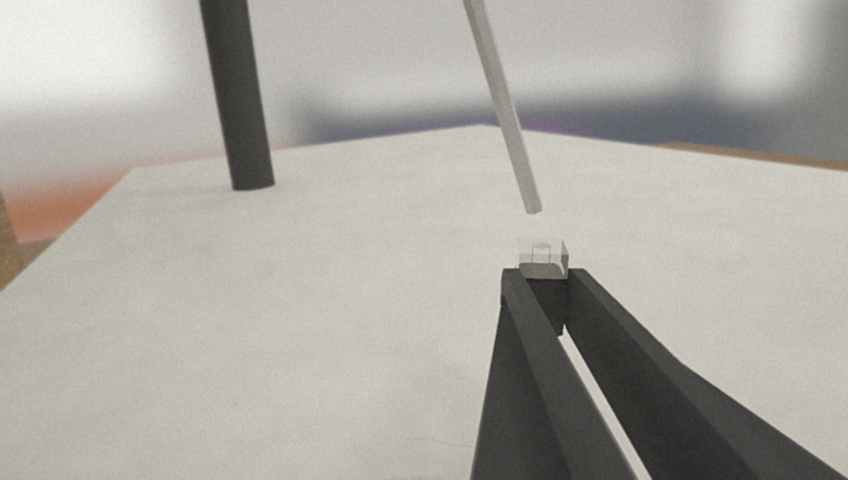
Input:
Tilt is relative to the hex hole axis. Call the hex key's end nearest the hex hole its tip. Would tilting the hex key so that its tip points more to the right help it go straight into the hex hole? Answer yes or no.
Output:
no
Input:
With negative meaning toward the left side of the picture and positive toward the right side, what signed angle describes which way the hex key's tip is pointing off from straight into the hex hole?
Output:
+17°
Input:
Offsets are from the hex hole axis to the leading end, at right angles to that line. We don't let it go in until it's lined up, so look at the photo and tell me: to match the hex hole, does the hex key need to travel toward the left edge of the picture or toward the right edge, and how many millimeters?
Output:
Toward the right edge, 2 mm
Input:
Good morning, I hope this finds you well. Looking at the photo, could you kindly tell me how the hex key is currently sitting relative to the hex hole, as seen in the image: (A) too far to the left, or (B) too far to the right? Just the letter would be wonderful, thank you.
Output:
A
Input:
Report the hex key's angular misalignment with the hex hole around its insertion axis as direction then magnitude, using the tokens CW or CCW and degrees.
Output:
CW 12
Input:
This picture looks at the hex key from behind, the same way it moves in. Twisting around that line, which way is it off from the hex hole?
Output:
Clockwise.
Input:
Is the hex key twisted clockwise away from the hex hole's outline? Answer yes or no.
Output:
Yes
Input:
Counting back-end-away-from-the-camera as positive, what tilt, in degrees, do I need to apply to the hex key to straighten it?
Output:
13 degrees
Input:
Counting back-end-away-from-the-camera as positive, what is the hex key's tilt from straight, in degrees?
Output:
-13 degrees
